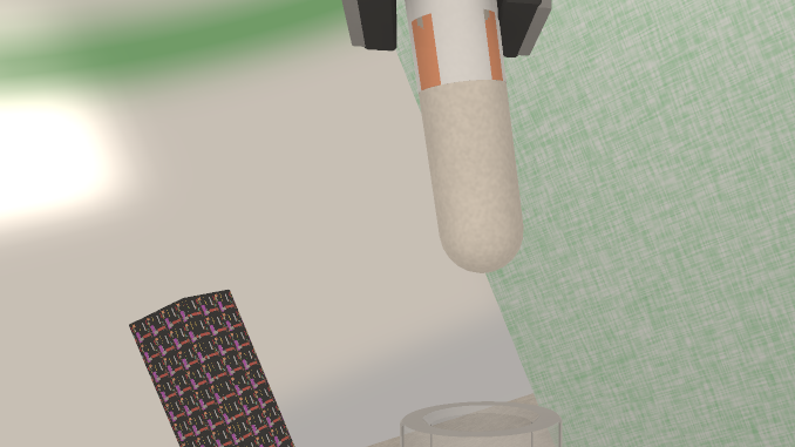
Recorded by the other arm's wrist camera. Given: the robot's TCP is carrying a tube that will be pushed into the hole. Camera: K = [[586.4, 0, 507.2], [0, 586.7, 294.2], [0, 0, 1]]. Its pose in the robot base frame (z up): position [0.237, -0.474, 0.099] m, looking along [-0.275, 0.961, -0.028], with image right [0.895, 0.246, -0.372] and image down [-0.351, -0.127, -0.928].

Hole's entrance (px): [481, 416]
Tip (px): [486, 271]
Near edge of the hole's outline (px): [481, 429]
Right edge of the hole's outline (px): [532, 416]
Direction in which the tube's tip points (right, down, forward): [0.12, 0.98, 0.18]
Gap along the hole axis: 25.3 mm
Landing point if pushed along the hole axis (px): [488, 414]
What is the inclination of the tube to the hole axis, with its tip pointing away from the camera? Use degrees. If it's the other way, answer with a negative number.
9
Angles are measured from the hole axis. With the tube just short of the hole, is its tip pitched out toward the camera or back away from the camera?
Back away from the camera
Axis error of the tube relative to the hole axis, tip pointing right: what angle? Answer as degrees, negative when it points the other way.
7
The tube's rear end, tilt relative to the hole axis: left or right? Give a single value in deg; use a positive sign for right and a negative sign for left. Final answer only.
-7
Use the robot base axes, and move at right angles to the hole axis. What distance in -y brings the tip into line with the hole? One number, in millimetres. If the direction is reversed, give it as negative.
2.0
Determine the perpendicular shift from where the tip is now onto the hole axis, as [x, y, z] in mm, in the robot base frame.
[-0.5, -2.0, 0.4]
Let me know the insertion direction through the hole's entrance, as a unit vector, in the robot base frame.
[-0.35, -0.11, -0.93]
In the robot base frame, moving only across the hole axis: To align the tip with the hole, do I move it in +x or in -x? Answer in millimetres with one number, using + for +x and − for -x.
-0.5
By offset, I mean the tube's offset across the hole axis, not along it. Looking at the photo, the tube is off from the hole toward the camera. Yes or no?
No
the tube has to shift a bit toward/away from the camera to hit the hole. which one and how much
toward, 1.7 mm
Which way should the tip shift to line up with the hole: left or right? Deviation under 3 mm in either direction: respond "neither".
neither
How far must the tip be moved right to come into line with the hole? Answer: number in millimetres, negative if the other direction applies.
-1.2
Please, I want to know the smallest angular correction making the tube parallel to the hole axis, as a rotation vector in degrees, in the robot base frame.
[-10, 4, 3]
